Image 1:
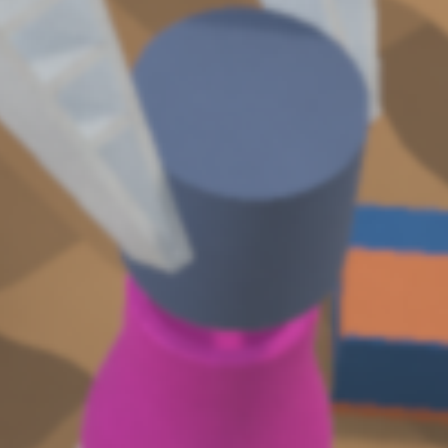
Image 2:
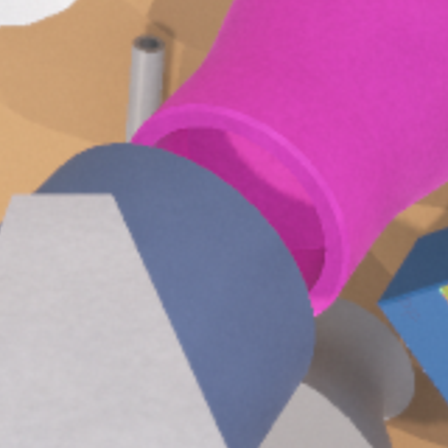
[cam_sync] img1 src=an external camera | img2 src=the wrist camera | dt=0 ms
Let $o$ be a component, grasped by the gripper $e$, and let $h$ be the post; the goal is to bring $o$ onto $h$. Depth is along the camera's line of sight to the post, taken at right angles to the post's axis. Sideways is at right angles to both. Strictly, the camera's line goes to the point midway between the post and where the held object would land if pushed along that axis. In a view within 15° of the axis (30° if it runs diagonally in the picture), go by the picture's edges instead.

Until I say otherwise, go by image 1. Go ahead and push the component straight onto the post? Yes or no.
Yes. It's lined up and straight, so push it straight on.
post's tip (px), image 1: x=223, y=282
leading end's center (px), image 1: x=232, y=237
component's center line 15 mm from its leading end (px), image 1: x=240, y=163
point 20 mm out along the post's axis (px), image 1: x=234, y=187
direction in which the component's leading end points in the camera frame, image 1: [0.06, 0.63, 0.77]
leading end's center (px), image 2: x=170, y=278
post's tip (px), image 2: x=228, y=218
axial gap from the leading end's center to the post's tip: 10 mm
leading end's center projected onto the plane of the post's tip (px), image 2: x=223, y=216
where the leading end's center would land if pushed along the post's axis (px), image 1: x=226, y=284
